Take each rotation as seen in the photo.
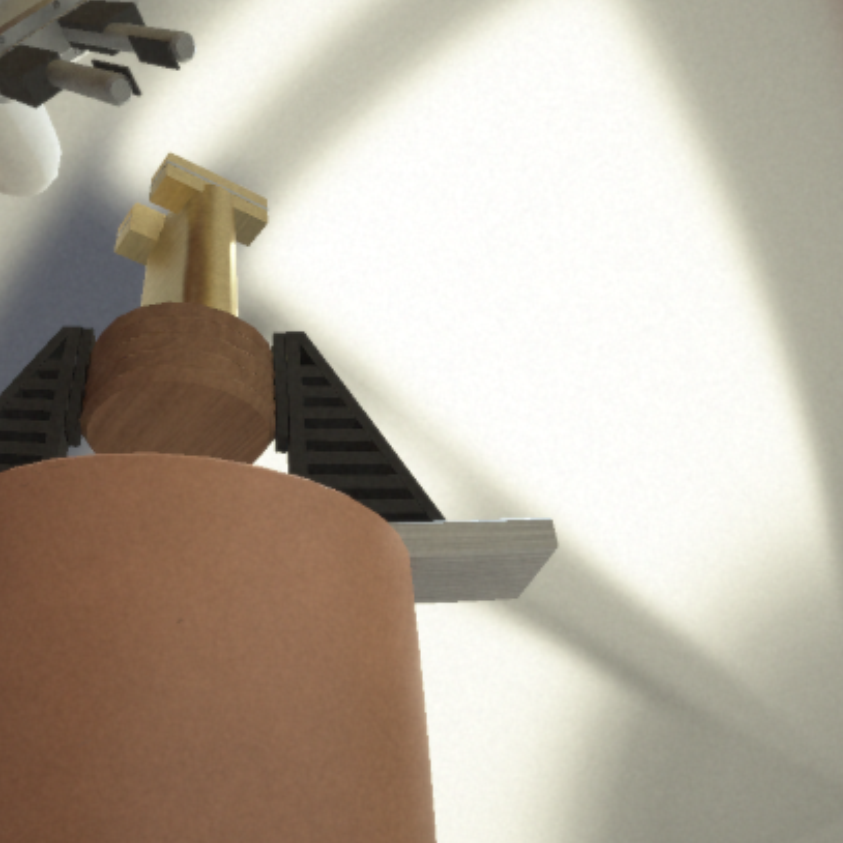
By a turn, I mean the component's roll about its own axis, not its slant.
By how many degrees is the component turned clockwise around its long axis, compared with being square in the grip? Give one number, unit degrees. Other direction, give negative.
30
